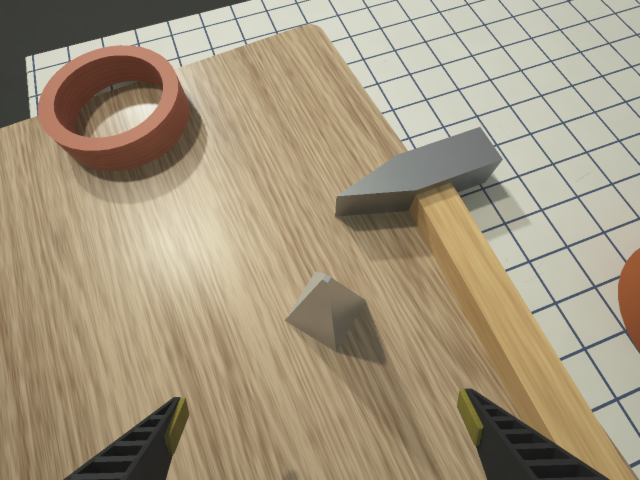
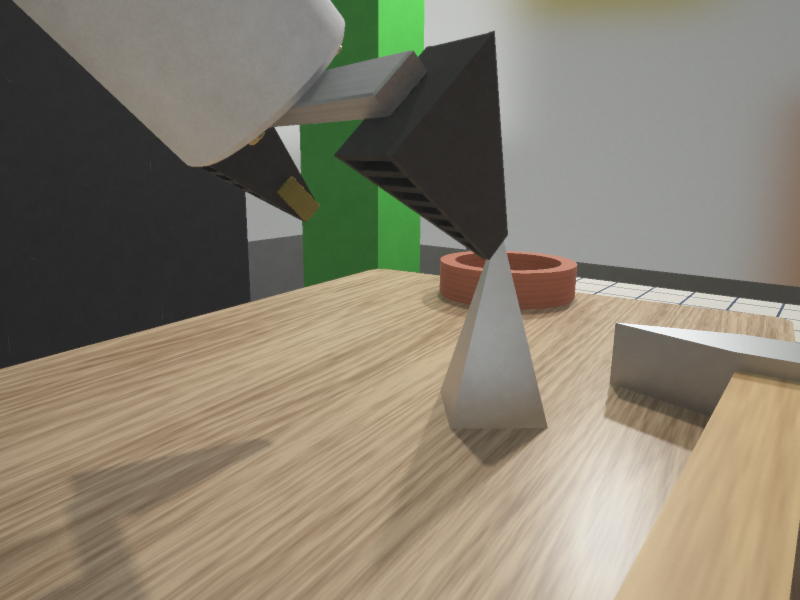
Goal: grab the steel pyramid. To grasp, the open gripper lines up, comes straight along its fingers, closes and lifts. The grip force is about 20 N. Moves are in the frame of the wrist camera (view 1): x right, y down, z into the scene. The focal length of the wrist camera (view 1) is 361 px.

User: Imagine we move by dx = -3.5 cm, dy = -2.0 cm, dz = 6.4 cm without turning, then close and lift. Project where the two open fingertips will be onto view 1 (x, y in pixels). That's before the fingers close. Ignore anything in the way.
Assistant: [166, 314] and [348, 309]

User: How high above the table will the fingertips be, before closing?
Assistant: 2.3 cm

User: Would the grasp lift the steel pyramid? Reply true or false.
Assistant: false
